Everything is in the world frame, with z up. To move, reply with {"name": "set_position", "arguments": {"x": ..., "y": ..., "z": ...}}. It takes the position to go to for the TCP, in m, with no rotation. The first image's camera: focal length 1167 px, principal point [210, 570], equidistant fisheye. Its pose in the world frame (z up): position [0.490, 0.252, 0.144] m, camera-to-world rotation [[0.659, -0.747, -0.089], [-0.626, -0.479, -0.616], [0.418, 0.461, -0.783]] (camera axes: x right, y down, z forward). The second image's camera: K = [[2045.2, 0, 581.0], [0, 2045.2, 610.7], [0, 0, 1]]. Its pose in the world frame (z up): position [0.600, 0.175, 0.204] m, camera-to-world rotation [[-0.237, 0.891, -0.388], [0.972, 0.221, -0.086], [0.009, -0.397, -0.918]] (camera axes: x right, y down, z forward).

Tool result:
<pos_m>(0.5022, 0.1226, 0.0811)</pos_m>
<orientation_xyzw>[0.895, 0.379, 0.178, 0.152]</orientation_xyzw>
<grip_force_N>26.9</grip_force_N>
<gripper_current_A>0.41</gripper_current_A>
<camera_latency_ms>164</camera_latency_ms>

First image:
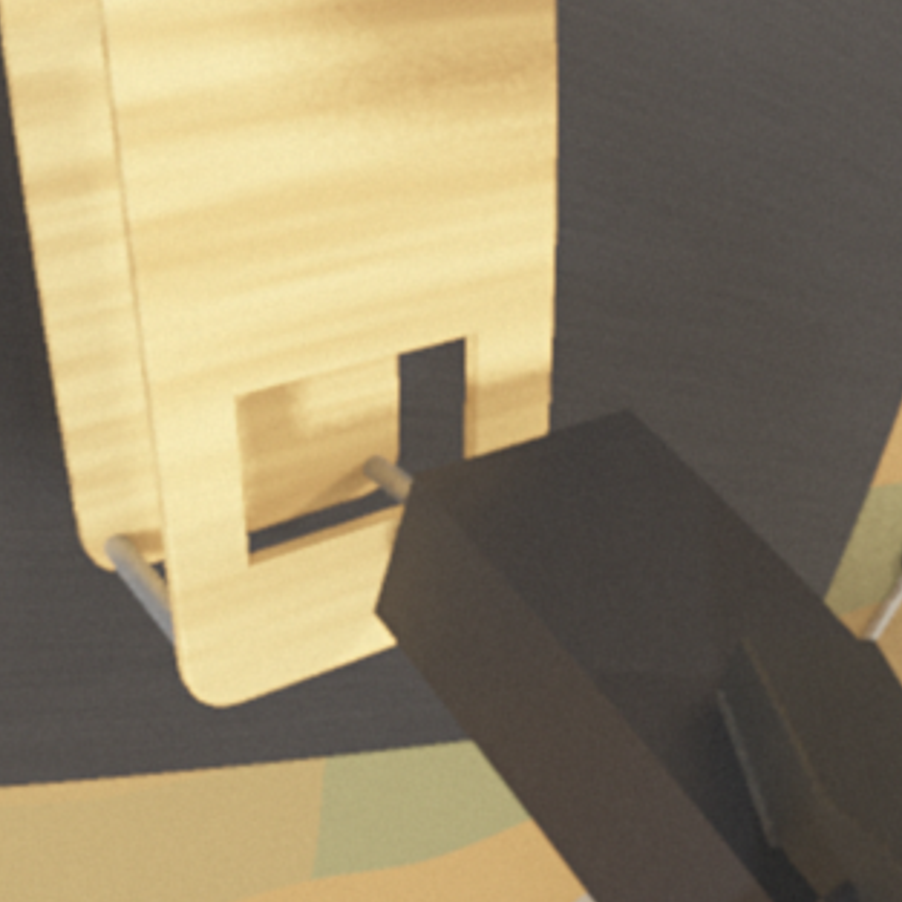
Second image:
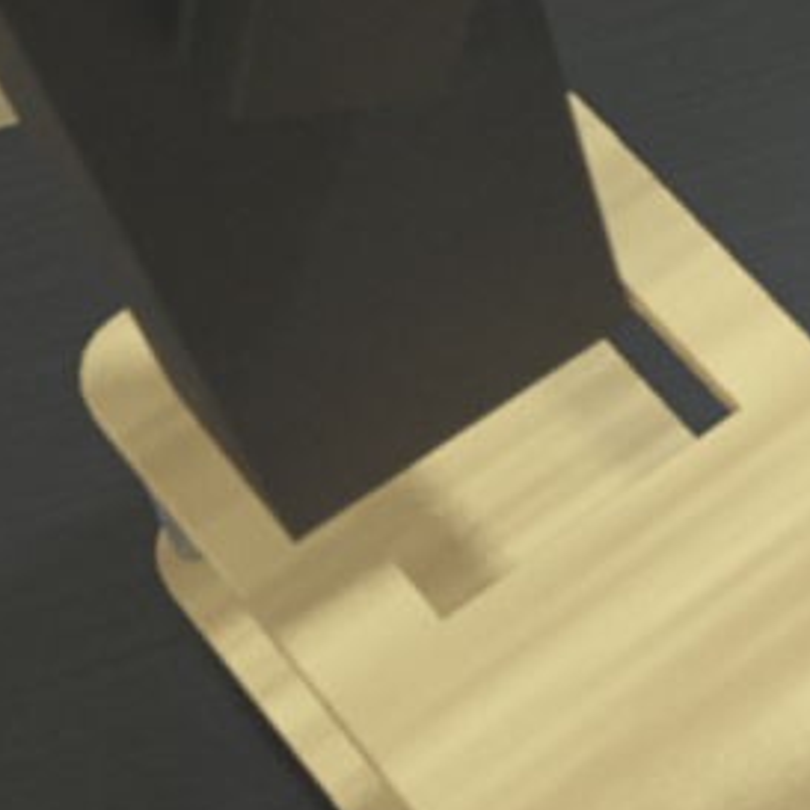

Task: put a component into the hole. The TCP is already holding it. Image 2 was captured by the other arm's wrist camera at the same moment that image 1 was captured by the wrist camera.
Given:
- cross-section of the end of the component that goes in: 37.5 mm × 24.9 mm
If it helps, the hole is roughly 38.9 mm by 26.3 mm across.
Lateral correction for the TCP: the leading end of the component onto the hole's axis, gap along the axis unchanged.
{"name": "set_position", "arguments": {"x": 0.4965, "y": 0.1322, "z": 0.0811}}
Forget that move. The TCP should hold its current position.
{"name": "set_position", "arguments": {"x": 0.5022, "y": 0.1226, "z": 0.0811}}
